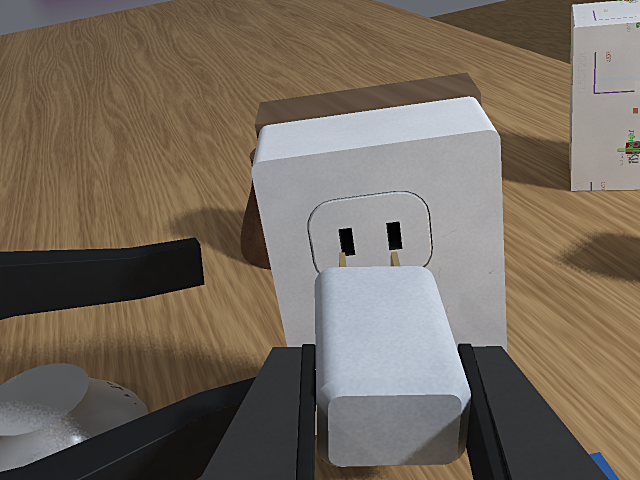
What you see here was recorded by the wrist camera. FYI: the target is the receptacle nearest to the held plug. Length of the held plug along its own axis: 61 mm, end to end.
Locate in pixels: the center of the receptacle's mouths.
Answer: [370, 239]
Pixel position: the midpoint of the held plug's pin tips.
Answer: [367, 262]
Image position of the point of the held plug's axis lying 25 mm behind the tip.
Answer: [376, 316]
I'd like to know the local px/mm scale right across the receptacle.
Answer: 3.8
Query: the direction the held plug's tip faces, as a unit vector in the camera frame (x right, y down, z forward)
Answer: [-0.01, -0.44, 0.90]
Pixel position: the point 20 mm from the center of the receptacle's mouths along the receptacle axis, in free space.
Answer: [375, 278]
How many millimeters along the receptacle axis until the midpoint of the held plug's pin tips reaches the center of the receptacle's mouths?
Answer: 15.3 mm
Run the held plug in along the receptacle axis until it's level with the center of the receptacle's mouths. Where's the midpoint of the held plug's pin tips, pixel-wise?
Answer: [364, 234]
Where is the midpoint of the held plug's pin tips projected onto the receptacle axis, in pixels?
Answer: [374, 268]
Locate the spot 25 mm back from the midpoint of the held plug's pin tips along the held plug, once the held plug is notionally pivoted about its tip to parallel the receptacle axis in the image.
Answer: [374, 320]
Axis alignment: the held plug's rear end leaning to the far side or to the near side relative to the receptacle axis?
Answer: Near side
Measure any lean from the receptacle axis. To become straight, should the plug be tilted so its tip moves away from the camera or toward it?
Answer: It should be tilted so its tip moves toward the camera.
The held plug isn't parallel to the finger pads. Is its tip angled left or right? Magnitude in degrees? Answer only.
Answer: 1° left
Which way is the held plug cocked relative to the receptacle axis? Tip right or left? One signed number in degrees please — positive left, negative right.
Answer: 1
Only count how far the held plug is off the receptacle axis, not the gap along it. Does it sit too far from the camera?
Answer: No.
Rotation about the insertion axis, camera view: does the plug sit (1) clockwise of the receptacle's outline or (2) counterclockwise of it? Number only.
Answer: 1
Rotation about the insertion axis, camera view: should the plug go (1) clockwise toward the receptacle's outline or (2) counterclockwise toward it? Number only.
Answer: 2
